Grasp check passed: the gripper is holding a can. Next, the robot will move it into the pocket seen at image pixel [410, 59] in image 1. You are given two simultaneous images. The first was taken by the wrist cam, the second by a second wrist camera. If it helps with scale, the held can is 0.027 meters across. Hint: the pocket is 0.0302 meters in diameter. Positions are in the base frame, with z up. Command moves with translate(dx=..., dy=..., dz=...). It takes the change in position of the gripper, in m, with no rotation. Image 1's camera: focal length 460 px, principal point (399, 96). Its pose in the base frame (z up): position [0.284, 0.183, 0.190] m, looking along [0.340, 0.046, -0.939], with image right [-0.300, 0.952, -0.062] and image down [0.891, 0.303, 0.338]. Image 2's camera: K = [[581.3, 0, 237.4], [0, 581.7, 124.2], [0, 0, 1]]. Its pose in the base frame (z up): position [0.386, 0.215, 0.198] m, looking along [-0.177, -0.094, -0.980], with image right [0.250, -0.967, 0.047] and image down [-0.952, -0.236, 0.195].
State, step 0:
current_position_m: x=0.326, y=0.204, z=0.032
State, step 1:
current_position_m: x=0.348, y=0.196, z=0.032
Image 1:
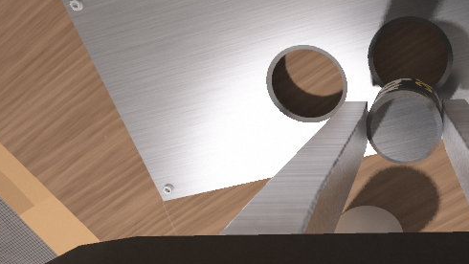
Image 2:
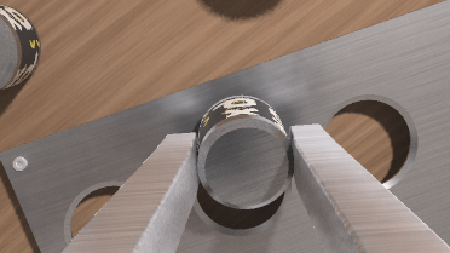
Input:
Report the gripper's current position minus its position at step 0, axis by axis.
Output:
x=0.022, y=-0.008, z=0.000
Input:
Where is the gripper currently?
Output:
x=0.348, y=0.196, z=0.032
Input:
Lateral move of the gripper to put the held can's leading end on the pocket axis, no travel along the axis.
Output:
translate(dx=-0.019, dy=-0.005, dz=0.000)
